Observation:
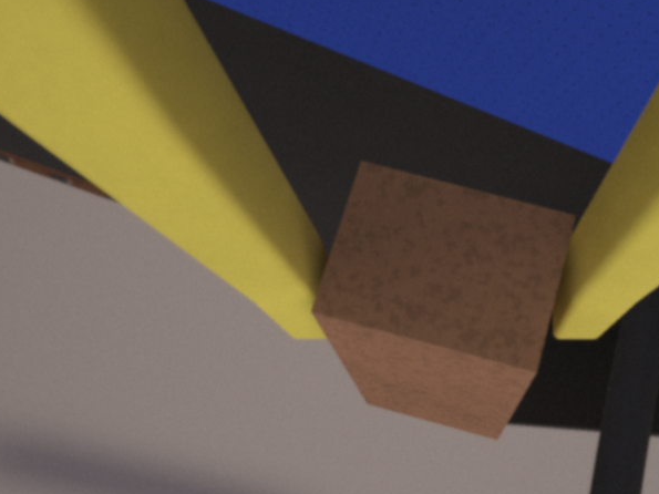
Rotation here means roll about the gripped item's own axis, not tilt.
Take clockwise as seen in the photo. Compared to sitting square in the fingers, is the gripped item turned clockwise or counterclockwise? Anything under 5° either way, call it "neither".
Clockwise
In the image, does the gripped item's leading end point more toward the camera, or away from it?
Away
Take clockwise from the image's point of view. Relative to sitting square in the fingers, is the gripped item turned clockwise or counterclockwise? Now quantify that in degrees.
Clockwise, 16°
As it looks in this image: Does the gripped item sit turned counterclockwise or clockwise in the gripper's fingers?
Clockwise
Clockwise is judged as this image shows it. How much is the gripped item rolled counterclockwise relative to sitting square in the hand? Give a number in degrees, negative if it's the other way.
-16
